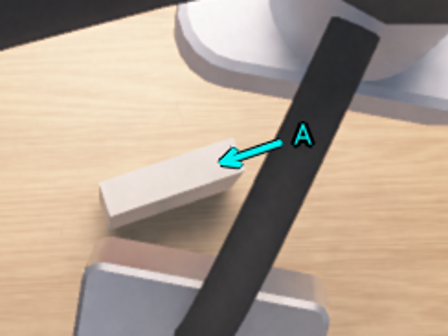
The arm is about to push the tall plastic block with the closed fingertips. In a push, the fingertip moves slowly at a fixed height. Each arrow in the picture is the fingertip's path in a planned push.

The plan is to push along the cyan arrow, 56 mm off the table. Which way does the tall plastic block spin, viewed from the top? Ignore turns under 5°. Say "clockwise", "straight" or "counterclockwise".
straight
